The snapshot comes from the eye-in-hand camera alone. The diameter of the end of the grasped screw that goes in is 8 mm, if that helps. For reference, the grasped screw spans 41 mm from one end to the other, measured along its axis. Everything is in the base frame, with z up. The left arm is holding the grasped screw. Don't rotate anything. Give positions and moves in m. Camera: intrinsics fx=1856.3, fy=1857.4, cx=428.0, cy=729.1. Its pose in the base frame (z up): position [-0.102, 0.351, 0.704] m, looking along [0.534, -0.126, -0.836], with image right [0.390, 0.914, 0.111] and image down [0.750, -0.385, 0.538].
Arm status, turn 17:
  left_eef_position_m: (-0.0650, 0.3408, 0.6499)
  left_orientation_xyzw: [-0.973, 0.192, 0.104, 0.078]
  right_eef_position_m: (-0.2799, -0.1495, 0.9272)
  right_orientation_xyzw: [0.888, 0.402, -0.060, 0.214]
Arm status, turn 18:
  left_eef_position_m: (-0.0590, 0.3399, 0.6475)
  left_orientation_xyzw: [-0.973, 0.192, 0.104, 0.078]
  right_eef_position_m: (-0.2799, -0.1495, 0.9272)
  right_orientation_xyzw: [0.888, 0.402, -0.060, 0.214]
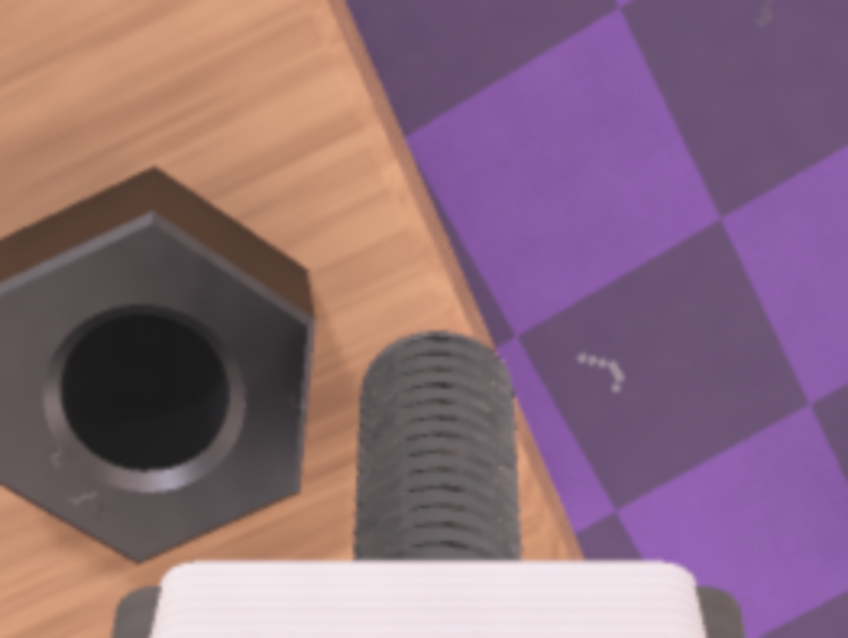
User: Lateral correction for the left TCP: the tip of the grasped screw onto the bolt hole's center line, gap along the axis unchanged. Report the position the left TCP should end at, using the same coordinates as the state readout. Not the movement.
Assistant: (-0.0642, 0.3261, 0.6475)

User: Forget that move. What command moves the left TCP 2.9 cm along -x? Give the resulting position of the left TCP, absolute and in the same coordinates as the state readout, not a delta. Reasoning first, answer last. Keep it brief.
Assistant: Now at (-0.0590, 0.3399, 0.6475)
Move by (-0.0290, 0.0000, 0.0000)
x: -0.0590 - 0.0290 = -0.0880
y: 0.3399 + 0.0000 = 0.3399
z: 0.6475 + 0.0000 = 0.6475
Answer: (-0.0880, 0.3399, 0.6475)
